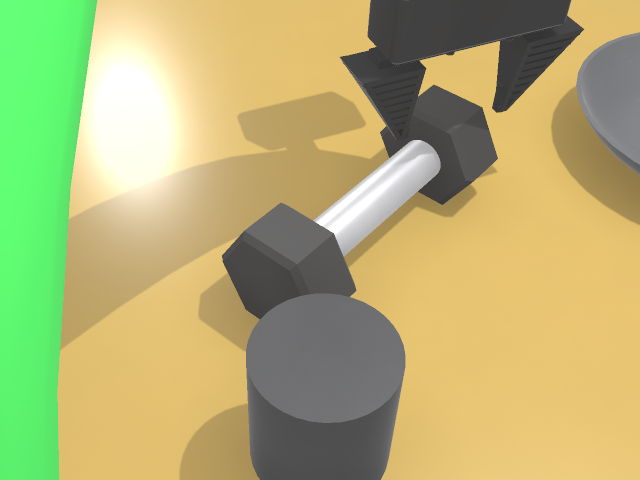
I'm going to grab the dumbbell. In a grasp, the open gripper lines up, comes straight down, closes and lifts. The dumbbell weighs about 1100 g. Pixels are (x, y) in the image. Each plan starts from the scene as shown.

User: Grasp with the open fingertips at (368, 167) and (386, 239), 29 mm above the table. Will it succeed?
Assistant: No

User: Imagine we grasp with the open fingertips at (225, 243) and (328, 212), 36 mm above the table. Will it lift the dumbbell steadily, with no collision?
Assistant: No

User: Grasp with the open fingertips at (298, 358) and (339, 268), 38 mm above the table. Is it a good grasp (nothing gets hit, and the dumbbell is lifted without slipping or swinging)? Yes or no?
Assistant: No

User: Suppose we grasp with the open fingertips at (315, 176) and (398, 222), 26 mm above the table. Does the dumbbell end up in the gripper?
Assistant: Yes.
